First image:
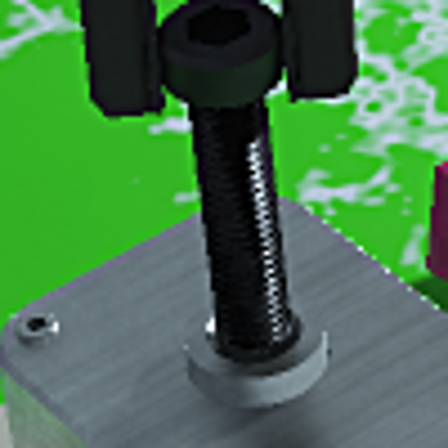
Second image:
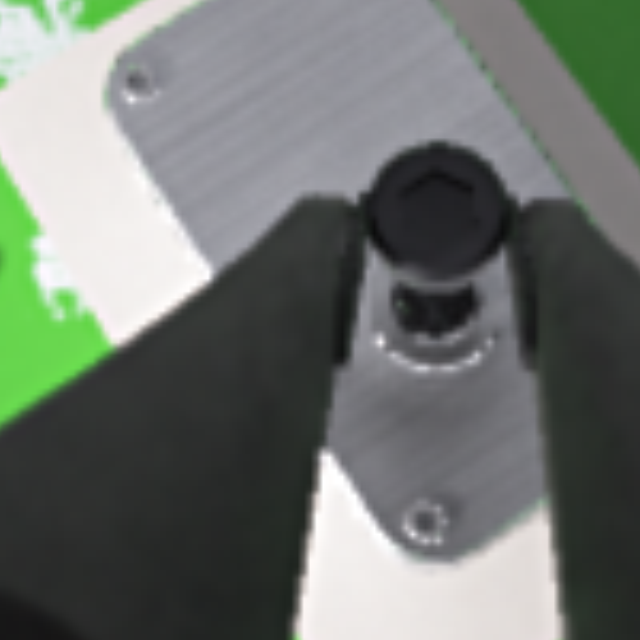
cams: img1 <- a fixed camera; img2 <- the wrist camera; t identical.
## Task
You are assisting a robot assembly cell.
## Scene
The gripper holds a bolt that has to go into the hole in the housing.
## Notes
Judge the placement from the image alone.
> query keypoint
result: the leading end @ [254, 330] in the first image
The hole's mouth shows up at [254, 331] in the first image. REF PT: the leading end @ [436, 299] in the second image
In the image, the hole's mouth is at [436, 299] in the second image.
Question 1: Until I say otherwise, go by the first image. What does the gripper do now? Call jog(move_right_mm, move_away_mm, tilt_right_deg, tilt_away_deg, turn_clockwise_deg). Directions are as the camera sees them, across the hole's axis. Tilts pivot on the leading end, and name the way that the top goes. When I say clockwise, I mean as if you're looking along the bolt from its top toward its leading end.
jog(0.0, 0.0, 0, 0, 0)
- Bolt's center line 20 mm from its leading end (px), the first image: [236, 179]
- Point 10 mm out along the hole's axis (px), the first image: [245, 257]
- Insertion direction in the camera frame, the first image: [0.06, 0.81, 0.58]
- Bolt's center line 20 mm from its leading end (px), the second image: [437, 257]
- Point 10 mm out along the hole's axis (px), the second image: [436, 279]
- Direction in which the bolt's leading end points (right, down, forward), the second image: [0.03, 0.34, 0.94]
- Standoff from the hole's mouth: 0.2 mm
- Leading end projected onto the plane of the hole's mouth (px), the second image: [436, 299]
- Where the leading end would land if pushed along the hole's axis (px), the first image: [254, 331]
